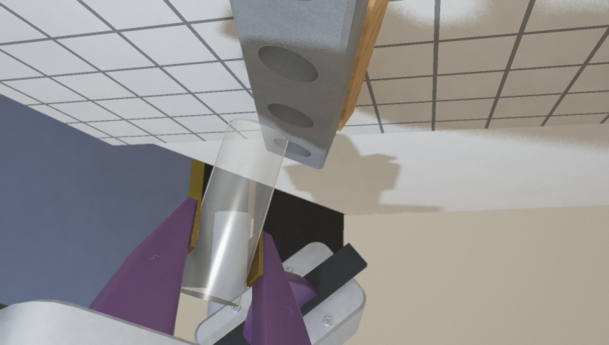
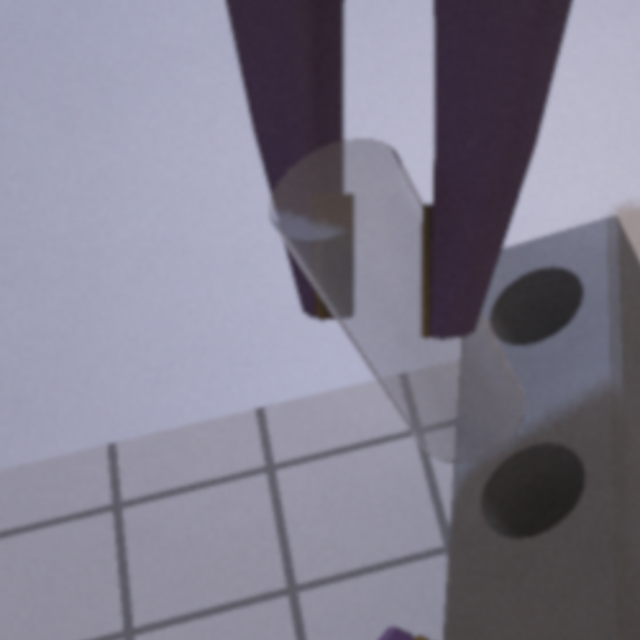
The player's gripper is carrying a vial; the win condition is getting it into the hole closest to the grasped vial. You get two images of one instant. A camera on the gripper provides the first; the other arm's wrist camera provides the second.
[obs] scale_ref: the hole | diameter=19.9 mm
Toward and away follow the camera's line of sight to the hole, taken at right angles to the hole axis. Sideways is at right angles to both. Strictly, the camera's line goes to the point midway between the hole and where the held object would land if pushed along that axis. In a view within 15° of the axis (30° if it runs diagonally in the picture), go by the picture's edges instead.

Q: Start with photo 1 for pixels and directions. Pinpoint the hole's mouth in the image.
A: [287, 65]
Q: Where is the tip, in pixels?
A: [259, 130]
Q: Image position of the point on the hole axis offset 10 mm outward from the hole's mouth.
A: [276, 93]
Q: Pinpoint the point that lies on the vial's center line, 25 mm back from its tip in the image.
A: [234, 209]
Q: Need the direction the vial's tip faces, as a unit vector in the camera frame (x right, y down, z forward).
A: [0.27, -0.94, 0.23]
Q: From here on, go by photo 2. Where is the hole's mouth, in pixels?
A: [532, 489]
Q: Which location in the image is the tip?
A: [472, 419]
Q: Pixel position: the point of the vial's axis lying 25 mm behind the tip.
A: [411, 316]
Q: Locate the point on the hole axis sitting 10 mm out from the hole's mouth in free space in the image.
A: [508, 457]
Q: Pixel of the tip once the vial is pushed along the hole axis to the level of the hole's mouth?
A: [529, 495]
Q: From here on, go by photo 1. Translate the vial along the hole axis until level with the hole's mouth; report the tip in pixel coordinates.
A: [286, 66]
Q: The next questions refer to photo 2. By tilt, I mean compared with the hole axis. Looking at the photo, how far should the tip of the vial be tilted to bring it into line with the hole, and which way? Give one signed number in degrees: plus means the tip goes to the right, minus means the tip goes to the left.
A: 4°
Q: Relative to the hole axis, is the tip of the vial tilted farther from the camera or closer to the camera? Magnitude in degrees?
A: 3 degrees farther
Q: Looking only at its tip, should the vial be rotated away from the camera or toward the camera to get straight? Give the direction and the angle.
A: Toward the camera, 3°
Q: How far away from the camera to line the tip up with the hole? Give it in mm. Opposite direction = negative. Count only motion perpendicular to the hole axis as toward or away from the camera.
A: 1
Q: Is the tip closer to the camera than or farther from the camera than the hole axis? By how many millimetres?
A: 1 mm closer
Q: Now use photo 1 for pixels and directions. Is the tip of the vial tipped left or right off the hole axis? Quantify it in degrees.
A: 5 degrees left
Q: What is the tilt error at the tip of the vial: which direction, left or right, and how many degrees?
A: Left, 5°
